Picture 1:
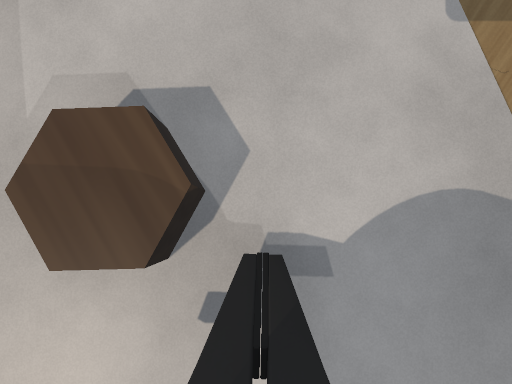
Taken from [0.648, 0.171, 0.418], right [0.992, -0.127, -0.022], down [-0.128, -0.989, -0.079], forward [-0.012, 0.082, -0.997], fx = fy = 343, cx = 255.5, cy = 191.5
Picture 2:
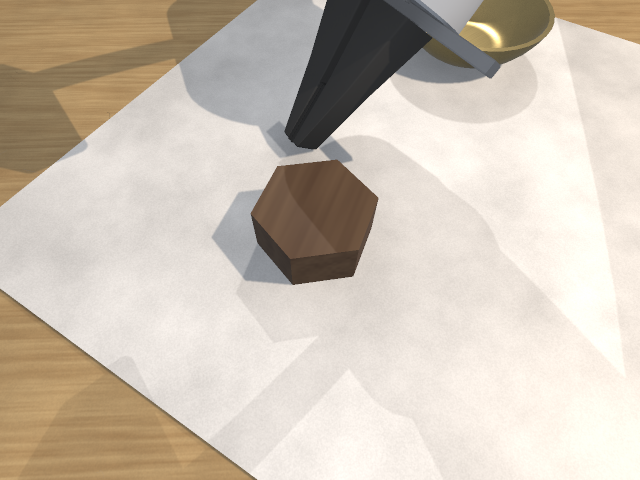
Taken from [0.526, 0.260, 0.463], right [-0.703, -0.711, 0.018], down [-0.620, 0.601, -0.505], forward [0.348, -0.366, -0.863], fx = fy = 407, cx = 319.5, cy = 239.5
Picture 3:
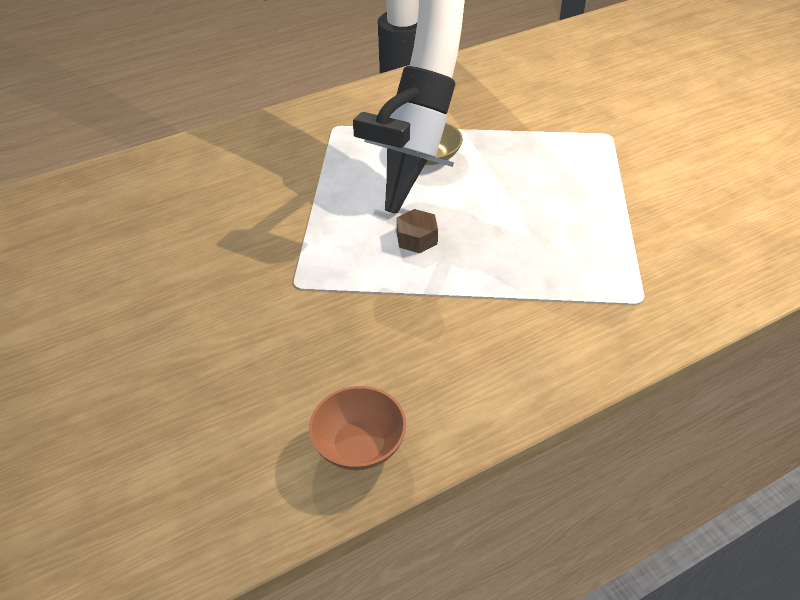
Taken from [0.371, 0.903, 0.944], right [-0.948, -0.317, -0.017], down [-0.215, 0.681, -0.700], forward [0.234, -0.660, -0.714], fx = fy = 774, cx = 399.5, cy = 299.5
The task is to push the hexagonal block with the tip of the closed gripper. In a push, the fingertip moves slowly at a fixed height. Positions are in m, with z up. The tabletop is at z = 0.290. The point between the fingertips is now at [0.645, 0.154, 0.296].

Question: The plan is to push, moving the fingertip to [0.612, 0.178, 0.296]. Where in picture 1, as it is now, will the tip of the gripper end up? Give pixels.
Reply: [161, 212]

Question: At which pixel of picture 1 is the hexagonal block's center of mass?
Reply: [115, 190]

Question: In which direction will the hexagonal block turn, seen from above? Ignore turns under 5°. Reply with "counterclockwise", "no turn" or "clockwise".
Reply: no turn
